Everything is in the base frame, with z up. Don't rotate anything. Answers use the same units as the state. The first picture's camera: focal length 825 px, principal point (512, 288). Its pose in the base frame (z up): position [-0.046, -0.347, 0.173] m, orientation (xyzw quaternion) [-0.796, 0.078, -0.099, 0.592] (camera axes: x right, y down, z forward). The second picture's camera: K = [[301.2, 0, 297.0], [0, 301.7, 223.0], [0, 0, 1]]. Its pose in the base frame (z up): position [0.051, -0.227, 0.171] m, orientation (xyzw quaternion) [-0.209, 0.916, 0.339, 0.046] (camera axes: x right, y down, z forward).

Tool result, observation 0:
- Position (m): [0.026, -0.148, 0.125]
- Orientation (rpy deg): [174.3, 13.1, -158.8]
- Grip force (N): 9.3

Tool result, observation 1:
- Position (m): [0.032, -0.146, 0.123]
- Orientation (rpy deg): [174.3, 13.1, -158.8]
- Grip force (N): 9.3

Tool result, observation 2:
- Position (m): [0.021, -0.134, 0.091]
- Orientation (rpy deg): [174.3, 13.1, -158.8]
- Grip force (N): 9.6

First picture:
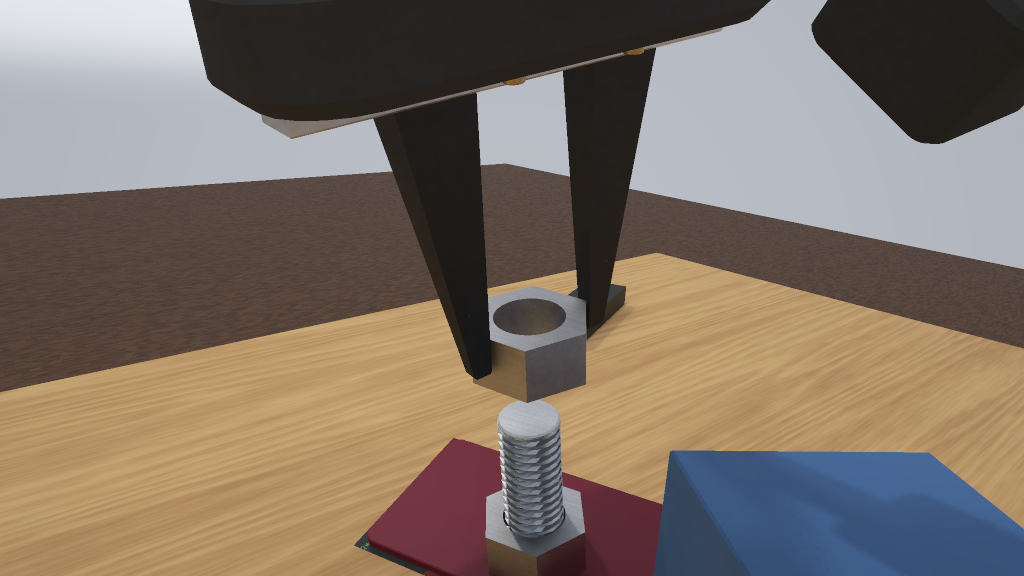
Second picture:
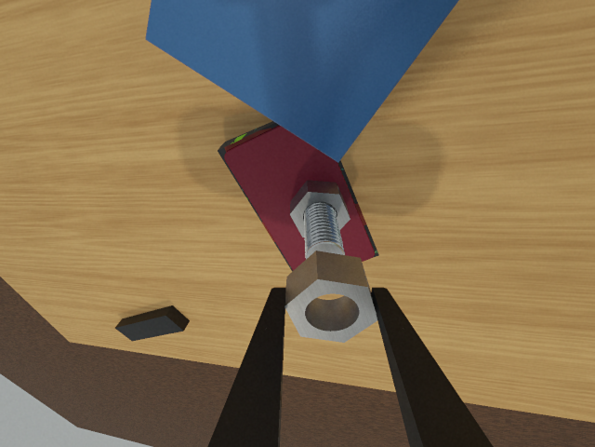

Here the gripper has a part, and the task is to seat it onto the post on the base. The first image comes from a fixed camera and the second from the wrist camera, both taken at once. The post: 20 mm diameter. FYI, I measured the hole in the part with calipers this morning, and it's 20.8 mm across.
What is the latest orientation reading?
[174.3, 13.1, -158.8]
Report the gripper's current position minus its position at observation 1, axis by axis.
[-0.011, 0.012, -0.032]
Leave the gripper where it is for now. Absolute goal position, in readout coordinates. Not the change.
[0.021, -0.134, 0.091]
